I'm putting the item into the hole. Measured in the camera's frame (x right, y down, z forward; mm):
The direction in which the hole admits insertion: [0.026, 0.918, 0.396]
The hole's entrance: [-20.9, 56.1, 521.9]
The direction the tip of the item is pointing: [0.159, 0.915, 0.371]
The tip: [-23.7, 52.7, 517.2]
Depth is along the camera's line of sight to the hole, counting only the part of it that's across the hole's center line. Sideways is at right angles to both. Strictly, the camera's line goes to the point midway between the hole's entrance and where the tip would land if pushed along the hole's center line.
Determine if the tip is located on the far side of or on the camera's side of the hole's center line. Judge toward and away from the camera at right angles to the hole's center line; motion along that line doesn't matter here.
camera's side
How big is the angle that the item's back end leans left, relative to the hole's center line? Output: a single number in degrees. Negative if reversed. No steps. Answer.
8
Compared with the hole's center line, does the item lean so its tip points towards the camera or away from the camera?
towards
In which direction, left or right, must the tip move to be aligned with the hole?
right
